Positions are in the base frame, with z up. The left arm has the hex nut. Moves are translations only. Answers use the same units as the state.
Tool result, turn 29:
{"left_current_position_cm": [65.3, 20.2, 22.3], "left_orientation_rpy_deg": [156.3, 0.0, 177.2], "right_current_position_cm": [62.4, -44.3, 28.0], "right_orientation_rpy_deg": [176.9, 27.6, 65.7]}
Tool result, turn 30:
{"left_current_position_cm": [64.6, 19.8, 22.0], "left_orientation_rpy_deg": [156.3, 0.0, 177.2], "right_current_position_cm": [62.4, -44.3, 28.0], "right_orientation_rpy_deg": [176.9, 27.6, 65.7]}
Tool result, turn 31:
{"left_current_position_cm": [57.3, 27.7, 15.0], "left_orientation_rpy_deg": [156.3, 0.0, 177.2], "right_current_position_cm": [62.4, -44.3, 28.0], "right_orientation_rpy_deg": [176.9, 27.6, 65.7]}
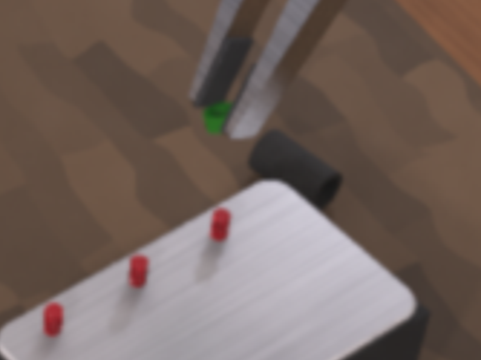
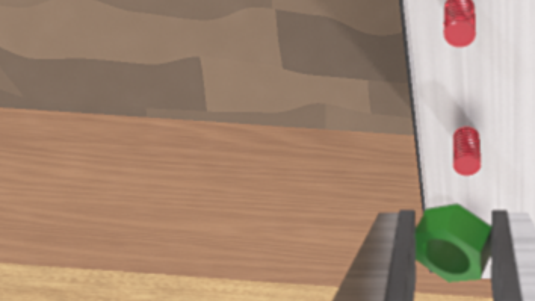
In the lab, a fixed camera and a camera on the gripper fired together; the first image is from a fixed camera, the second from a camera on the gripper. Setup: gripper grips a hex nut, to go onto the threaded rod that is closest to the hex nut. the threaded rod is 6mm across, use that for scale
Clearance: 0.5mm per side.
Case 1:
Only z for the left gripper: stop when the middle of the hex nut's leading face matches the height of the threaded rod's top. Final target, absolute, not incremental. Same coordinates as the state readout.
[57.3, 27.7, 11.1]

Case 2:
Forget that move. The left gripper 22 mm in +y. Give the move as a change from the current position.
[0.0, 2.2, 0.0]

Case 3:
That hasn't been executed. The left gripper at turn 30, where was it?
[64.6, 19.8, 22.0]
